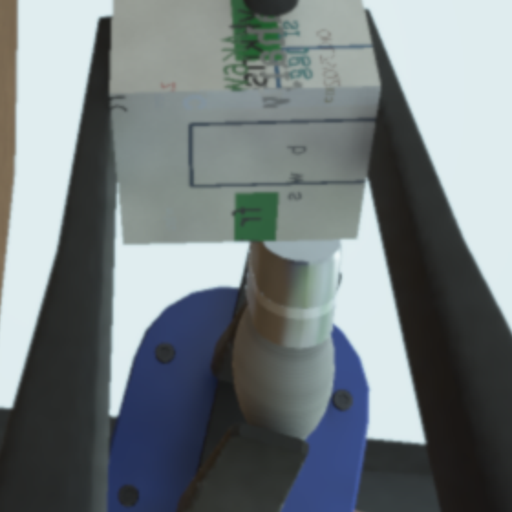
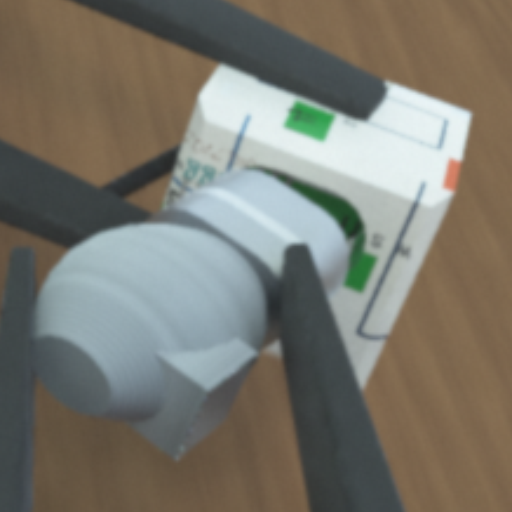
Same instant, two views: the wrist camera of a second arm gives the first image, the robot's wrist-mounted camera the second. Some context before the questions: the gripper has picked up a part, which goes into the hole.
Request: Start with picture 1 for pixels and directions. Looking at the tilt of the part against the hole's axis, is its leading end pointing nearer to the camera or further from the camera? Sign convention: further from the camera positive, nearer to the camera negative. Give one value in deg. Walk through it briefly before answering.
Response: Leading end at [296, 225]
30 mm back along its center line: [281, 378]
If it were straight, that would be at [286, 335]
The difference has a component of 48.3 px nearer to the camera
At about 5.15 px/mm, that's 48.3 / 5.15 = 9.4 mm
Its tail end leans asin(9.4 / 30) = 18° that way, so its leading end points further from the camera
Answer: 18
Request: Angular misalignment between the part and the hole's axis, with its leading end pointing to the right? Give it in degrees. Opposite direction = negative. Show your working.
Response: Leading end at [296, 225]
30 mm back along its center line: [281, 378]
If it were straight, that would be at [286, 335]
The difference has a component of 3.1 px to the left
At about 6.0 px/mm, that's 3.1 / 6.0 = 0.5 mm
Its tail end leans asin(0.5 / 30) = 1° that way, so its leading end points to the right
Answer: 1
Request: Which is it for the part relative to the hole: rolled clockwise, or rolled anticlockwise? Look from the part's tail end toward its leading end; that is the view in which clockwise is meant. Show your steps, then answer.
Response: Across its leading end, its midline runs from [258, 226] to [334, 224]
Matched to the hole, that would run from [257, 224] to [335, 226]
So it's rolled about 4° clockwise
Answer: Clockwise
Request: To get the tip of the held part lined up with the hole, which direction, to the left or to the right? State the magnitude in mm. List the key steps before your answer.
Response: Leading end at [296, 225], hole at [262, 160]
Gap along the axis ≈ 14.8 mm
Pushed straight in, it lands at [302, 161]
Its miss has a component of 39.9 px to the right
Scale that way ≈ 7.01 px/mm
Offset = 39.9 / 7.01 = 5.7 mm
Answer: Left, 5.7 mm
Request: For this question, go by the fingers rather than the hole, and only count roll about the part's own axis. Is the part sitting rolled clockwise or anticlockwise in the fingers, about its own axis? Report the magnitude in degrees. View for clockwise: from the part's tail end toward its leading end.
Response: Clockwise, 21 degrees
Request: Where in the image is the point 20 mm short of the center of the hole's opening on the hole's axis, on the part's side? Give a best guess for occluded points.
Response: [257, 245]
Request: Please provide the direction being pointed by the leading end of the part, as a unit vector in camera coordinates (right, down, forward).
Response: [0.02, -0.89, -0.45]
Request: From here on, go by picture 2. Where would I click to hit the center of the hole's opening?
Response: [286, 225]
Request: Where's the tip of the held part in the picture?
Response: [278, 234]
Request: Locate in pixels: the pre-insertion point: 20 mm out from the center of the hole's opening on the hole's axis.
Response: [255, 295]
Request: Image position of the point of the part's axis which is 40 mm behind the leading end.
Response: [78, 369]
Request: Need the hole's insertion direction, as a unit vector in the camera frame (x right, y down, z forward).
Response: [0.31, -0.47, 0.83]
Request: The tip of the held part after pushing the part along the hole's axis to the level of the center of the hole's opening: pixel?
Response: [299, 185]
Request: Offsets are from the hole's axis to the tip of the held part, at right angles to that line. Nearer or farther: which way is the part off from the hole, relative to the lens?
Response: Nearer
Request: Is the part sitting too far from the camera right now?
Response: No
